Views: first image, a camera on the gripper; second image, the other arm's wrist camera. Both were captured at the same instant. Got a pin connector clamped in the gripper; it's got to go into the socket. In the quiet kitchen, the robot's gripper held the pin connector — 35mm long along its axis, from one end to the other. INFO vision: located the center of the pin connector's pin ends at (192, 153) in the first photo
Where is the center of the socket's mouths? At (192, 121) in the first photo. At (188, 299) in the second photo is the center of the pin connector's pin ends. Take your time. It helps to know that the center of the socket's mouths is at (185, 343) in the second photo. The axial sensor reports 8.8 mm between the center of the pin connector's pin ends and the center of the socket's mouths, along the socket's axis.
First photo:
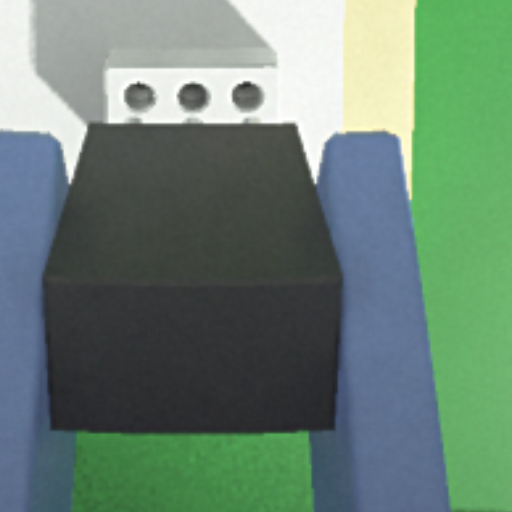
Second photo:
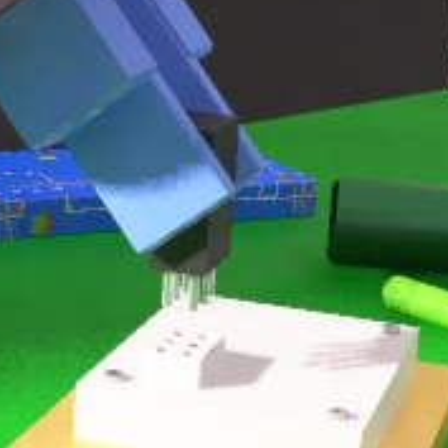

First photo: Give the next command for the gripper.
It's lined up and straight, so slide it straight in.
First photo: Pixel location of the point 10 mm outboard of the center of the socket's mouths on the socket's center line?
(192, 158)
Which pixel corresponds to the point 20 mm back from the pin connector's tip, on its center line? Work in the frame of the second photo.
(194, 199)
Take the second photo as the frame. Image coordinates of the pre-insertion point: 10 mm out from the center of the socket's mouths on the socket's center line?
(188, 293)
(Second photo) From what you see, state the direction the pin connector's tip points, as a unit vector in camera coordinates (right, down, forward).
[-0.06, 0.97, 0.24]
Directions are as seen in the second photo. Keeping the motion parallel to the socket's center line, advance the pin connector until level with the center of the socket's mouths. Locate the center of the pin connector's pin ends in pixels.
(185, 343)
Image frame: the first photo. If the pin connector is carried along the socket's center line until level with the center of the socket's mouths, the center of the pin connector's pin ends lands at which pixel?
(192, 121)
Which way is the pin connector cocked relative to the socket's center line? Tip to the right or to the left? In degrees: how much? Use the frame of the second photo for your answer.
0.0°
